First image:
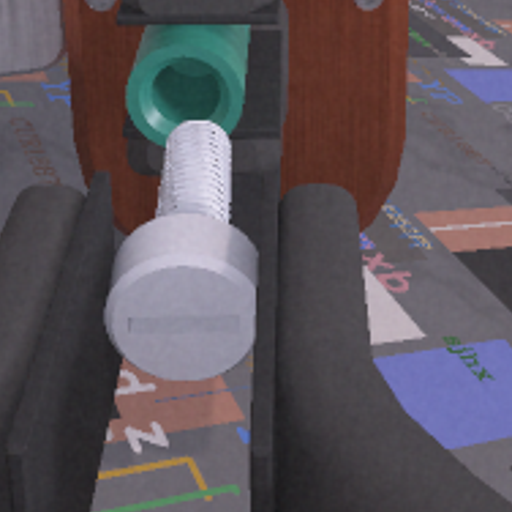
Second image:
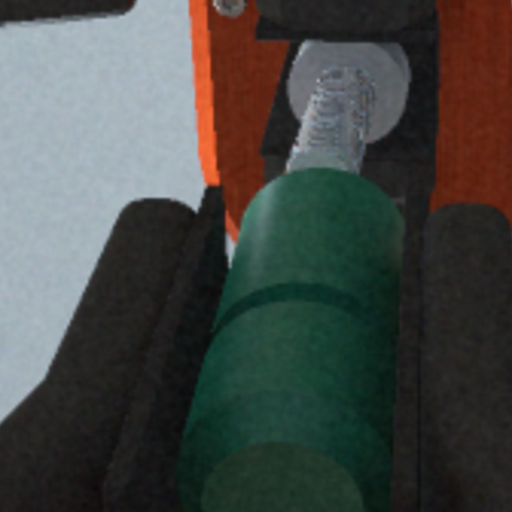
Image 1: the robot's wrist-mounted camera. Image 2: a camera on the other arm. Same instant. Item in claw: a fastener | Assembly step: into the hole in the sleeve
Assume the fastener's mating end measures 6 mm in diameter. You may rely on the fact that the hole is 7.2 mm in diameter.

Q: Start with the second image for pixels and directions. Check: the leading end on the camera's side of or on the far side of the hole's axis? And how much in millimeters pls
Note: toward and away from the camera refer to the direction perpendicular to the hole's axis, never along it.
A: 2.7 mm to the far side
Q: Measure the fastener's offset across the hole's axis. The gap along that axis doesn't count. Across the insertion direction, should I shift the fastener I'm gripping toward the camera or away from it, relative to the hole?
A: I should shift it toward the camera.
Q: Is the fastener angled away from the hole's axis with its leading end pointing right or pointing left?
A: Left
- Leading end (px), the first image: (198, 146)
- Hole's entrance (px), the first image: (184, 98)
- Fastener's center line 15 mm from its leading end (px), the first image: (189, 256)
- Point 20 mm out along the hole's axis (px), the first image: (161, 211)
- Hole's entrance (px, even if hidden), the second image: (323, 241)
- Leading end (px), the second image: (319, 181)
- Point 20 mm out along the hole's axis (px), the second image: (344, 109)
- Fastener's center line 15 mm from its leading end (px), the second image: (343, 102)
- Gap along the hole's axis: 12.1 mm
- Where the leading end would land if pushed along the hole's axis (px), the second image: (303, 271)
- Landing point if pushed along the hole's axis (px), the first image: (208, 84)
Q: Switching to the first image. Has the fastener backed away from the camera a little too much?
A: No
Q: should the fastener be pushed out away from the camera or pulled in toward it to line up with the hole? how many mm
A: pushed out away from the camera, 2.0 mm
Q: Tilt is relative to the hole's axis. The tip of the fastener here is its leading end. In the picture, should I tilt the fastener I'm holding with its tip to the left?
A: No
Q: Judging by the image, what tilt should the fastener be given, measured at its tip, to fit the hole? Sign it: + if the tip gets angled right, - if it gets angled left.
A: 2.7°
